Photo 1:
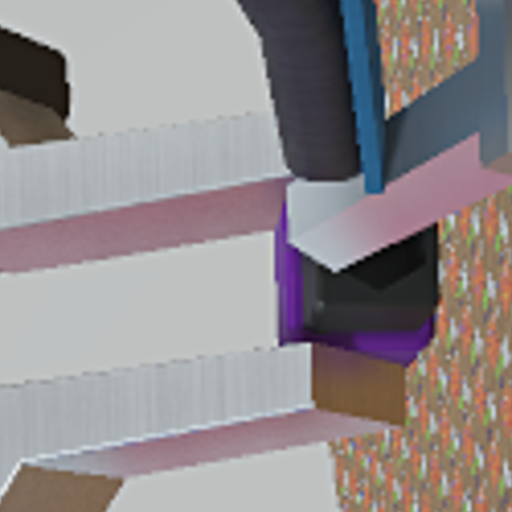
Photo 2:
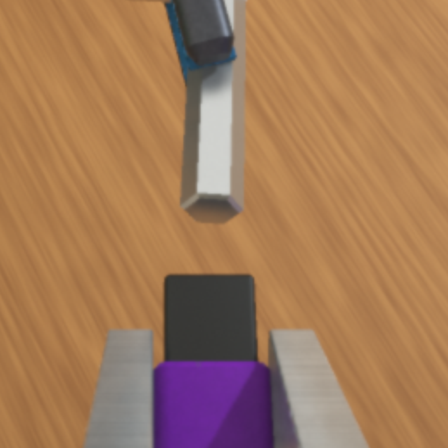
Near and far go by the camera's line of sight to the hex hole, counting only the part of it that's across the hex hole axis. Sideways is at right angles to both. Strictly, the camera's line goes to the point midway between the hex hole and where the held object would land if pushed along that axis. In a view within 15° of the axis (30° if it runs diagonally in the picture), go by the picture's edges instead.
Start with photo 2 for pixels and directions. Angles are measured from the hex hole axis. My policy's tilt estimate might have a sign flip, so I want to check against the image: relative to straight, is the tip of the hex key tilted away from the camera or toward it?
The tip is tilted toward the camera.
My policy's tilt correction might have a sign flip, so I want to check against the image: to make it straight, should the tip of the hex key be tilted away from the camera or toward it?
The tip should be tilted away from the camera.
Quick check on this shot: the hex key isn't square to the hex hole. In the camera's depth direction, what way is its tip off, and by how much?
Toward the camera, 11°
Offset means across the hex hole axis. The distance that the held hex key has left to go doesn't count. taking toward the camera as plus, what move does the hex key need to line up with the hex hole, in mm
-5.0 mm
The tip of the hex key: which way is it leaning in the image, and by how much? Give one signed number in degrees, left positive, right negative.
3°
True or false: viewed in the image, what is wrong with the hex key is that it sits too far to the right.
True
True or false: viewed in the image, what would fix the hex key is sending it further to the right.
False
